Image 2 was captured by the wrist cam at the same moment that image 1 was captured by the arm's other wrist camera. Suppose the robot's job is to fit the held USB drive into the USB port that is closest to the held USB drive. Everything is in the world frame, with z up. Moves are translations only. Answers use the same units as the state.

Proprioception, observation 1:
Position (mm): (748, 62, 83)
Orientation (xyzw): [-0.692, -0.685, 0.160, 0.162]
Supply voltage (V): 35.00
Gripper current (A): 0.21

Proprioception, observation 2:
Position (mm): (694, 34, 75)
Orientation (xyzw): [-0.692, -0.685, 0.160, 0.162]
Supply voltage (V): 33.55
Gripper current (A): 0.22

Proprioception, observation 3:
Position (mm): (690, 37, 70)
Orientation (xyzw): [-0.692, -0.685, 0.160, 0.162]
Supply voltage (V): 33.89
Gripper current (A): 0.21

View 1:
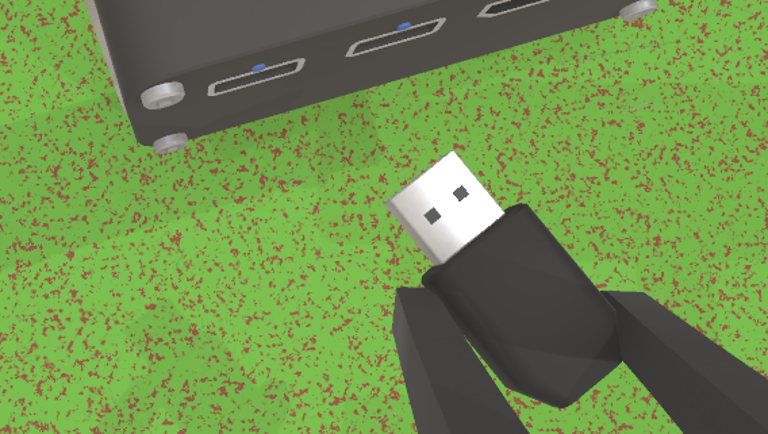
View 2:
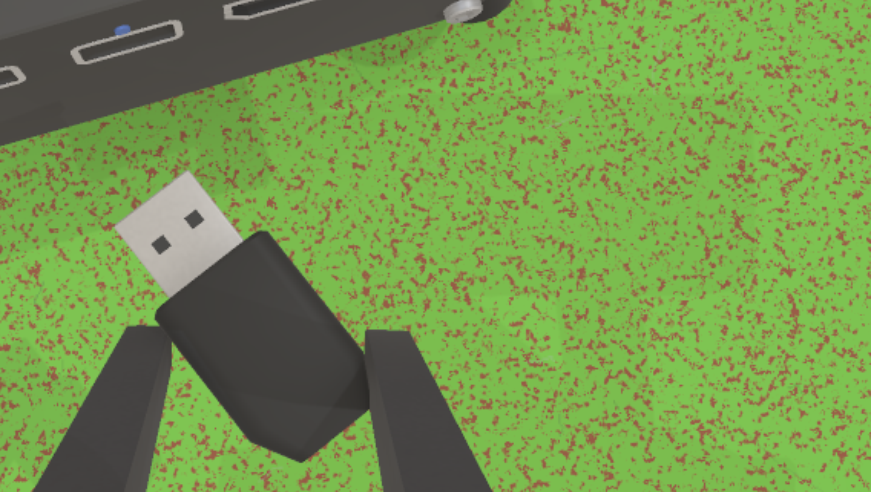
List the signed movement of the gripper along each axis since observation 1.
(-58, -25, -13)
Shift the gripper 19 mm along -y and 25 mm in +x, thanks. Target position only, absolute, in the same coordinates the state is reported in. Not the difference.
(715, 18, 70)
